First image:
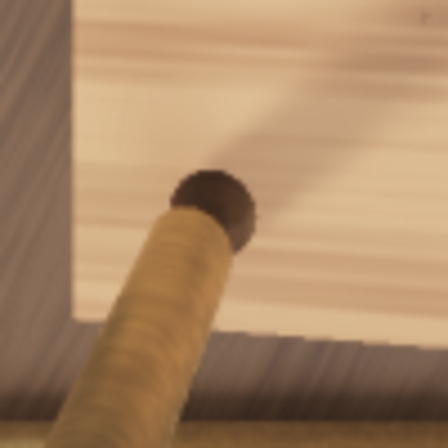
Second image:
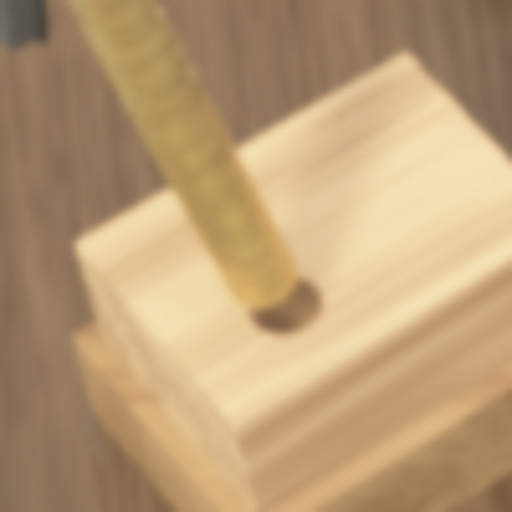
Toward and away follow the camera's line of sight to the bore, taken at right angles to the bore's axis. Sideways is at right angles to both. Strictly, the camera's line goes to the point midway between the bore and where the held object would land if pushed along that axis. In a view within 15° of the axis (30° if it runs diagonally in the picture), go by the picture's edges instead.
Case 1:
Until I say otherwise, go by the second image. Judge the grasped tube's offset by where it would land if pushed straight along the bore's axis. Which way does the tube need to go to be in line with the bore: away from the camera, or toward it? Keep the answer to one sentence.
It needs to go away from the camera.
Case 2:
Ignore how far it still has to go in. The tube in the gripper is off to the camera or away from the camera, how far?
To the camera, 0.8 mm.
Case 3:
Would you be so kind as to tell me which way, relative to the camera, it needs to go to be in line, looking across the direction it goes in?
Away from the camera
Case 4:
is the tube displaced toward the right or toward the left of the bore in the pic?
toward the left
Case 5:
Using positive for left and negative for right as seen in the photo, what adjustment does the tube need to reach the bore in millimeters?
-1.8 mm
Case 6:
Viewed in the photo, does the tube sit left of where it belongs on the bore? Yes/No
Yes
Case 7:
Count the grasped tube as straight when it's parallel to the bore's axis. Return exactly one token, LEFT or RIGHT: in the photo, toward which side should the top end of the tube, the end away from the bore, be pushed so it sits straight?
RIGHT
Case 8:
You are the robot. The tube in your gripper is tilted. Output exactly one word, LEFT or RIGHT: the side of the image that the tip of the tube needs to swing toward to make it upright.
LEFT
